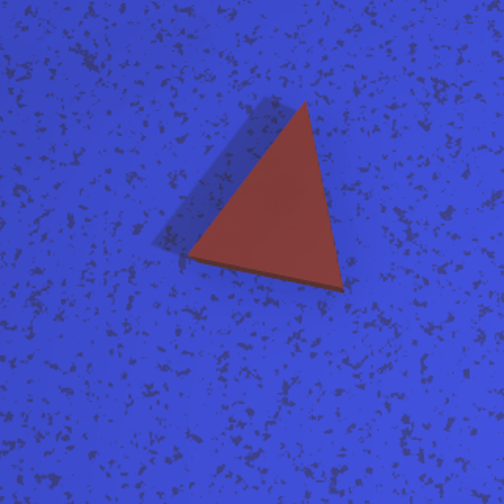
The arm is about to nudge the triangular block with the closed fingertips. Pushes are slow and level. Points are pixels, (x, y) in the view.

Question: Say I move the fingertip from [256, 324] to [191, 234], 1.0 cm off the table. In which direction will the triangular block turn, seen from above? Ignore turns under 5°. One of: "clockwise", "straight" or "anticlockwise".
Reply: clockwise
